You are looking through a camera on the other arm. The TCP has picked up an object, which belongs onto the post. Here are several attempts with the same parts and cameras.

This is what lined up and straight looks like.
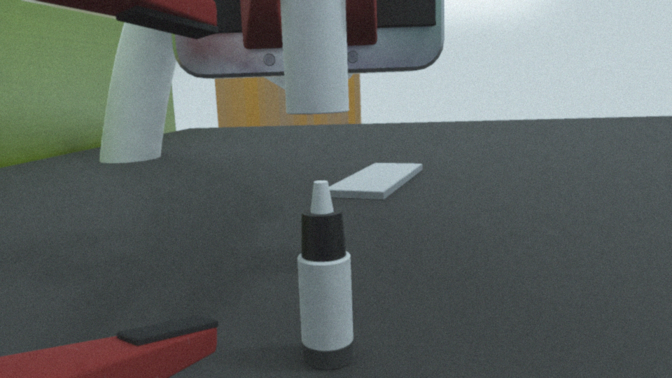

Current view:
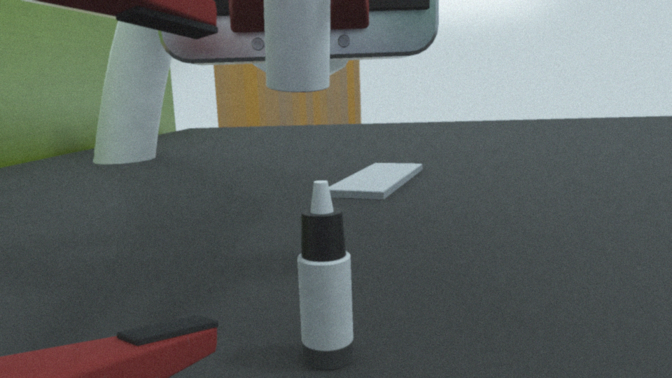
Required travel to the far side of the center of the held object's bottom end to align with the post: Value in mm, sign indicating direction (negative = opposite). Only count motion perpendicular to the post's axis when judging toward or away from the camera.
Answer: -1

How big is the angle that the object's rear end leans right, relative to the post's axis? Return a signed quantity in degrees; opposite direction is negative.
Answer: 2.5

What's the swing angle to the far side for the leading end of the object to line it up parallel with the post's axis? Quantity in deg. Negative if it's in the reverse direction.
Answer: -10.9
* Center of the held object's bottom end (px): (297, 86)
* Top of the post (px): (320, 181)
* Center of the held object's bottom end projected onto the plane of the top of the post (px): (302, 181)
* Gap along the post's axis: 28 mm
